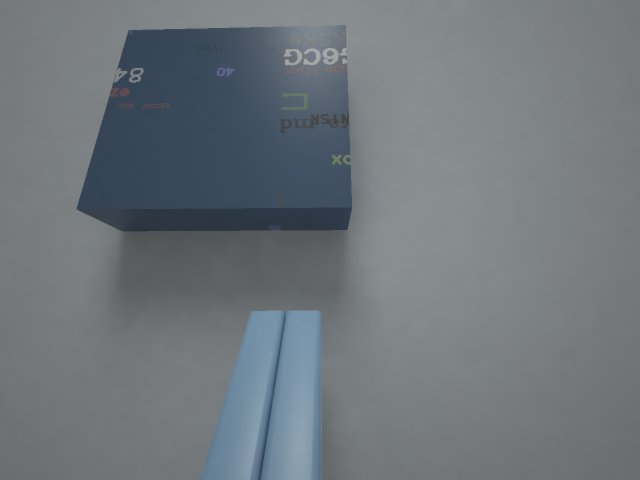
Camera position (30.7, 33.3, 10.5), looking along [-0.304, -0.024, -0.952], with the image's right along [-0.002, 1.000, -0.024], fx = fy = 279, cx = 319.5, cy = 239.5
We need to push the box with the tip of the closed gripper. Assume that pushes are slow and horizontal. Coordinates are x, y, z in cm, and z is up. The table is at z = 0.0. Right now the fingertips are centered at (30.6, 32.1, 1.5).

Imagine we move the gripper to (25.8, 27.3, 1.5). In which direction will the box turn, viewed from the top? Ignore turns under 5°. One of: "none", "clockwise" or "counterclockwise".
clockwise
